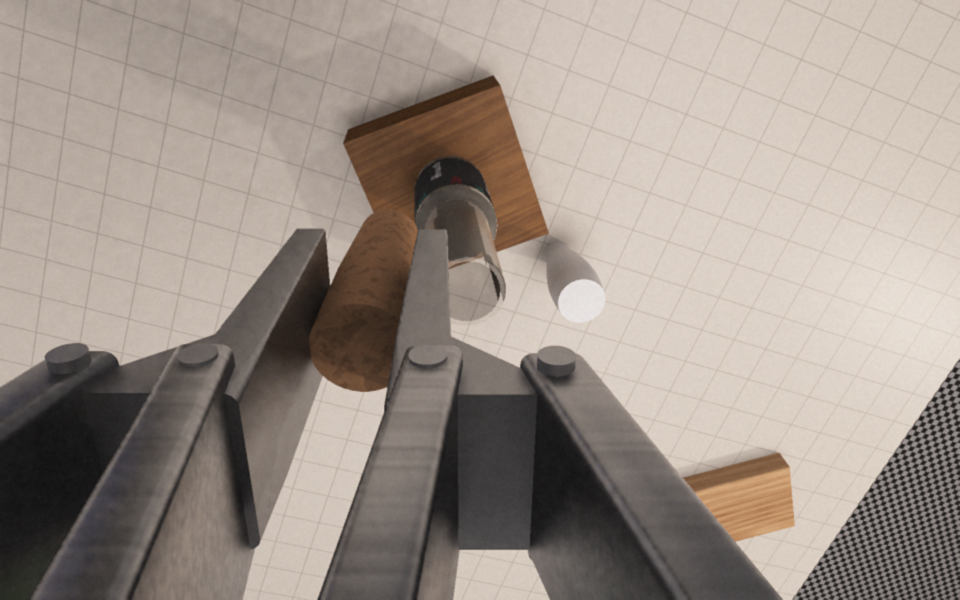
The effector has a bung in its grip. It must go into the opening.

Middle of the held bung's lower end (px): (389, 236)
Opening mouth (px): (467, 291)
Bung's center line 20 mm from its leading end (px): (379, 278)
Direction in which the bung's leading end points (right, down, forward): [-0.01, -0.47, 0.88]
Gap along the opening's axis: 18.1 mm
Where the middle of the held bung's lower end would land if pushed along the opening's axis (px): (391, 210)
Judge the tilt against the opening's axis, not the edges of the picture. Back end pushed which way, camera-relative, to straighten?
Toward the camera.
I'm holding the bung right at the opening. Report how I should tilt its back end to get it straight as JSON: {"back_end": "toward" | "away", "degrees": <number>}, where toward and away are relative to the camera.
{"back_end": "toward", "degrees": 3}
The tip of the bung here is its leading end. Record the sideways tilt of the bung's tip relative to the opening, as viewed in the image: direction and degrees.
Right, 5°
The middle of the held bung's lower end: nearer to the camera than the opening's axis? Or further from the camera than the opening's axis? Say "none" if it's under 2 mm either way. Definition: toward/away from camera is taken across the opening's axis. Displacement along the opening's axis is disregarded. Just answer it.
Nearer
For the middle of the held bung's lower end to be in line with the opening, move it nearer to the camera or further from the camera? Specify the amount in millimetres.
Further, 23.3 mm
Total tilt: 6°
